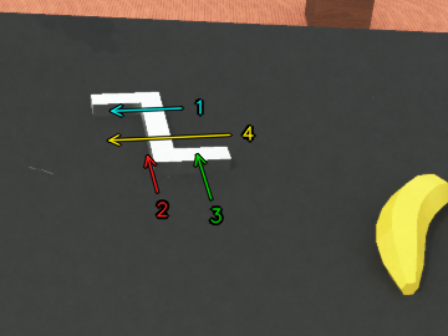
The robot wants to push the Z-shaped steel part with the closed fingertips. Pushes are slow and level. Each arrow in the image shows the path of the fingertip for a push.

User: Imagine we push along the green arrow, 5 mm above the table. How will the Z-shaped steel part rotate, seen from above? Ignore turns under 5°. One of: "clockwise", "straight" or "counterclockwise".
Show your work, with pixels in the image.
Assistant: The push goes from [211, 199] to [197, 154].
In the image, it goes mostly up.
The center of mass is at [156, 130].
The push's line passes right of the center of mass.
Pushing up, right of the center of mass, turns it counterclockwise.
Answer: counterclockwise
